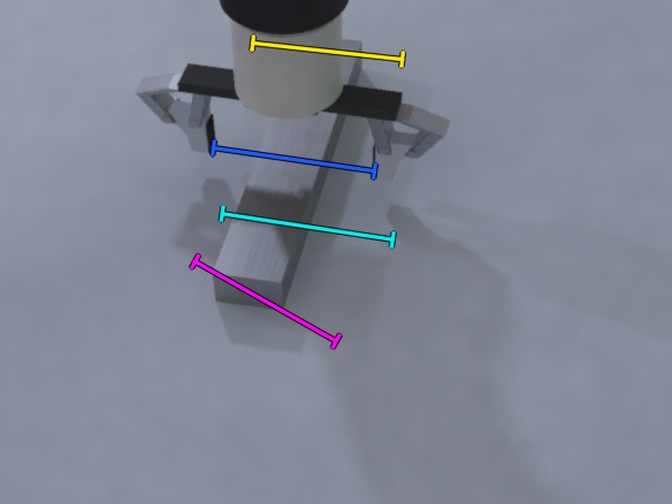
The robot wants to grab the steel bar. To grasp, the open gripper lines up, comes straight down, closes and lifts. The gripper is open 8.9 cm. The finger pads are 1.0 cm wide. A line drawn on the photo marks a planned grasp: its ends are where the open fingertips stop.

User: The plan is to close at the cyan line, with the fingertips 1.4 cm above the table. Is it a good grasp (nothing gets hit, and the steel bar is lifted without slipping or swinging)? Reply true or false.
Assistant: false
